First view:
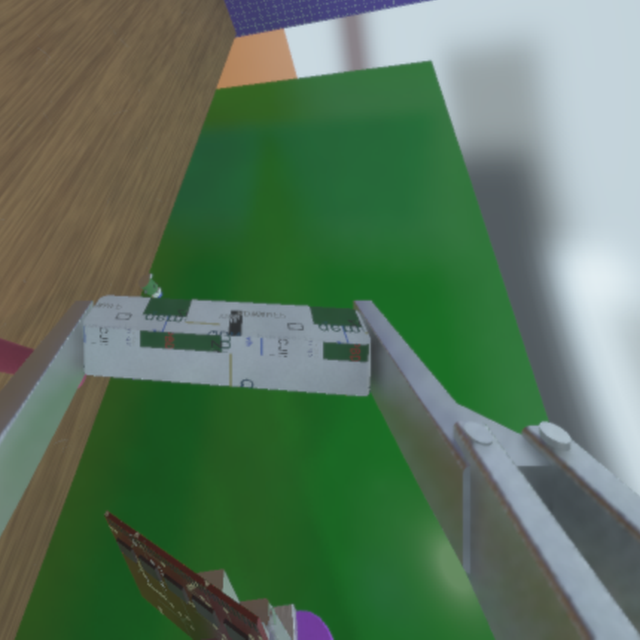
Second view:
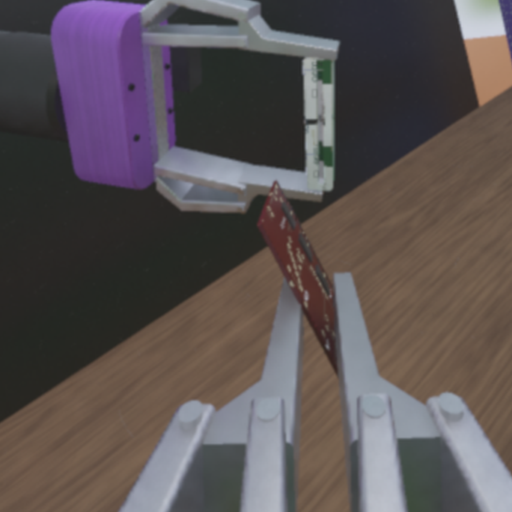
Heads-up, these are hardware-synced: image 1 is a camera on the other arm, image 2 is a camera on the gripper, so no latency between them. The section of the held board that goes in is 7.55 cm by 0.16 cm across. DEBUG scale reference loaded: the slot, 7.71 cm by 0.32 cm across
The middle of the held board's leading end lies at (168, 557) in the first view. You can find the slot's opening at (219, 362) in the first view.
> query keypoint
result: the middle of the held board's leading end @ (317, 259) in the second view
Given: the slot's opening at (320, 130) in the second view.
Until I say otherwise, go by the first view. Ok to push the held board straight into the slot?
Not yet. Tilt the held board's back end 20 degrees left, pivoting on its leading end. Turn it 28 degrees clockwise, as seen from its back end. Shift the held board 18.3 mm right and 7.6 mm towards the camera. Then guide it straight in.

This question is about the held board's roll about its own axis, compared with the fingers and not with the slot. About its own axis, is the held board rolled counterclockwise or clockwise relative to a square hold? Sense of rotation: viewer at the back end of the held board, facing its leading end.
counterclockwise

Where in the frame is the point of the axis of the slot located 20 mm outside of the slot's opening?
(220, 419)

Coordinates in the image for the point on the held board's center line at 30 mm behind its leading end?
(197, 621)

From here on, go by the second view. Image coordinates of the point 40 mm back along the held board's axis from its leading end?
(318, 326)

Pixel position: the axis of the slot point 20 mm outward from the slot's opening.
(317, 147)

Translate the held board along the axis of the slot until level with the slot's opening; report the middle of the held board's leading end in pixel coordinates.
(326, 158)

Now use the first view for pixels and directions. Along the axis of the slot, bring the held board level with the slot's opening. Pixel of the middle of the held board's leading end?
(165, 349)
